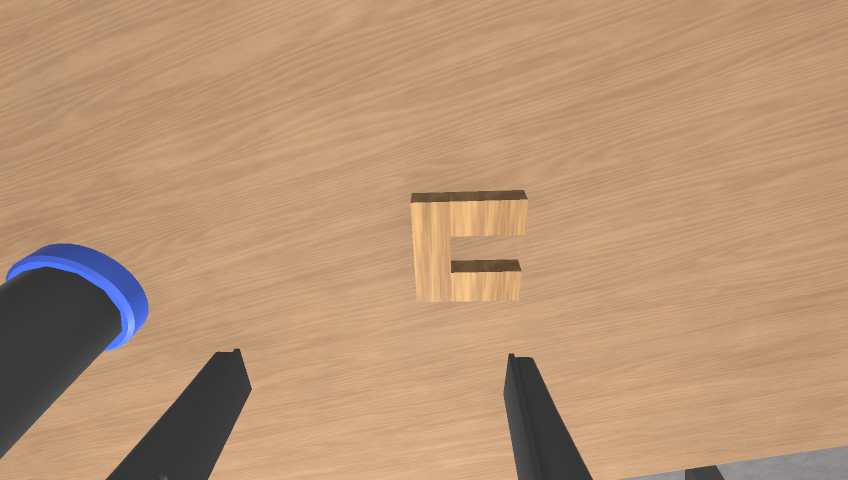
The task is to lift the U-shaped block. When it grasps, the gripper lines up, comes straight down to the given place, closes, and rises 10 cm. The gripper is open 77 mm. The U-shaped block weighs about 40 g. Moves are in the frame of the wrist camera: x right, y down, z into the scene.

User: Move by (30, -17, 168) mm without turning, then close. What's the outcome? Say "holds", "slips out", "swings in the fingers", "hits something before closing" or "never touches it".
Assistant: hits something before closing
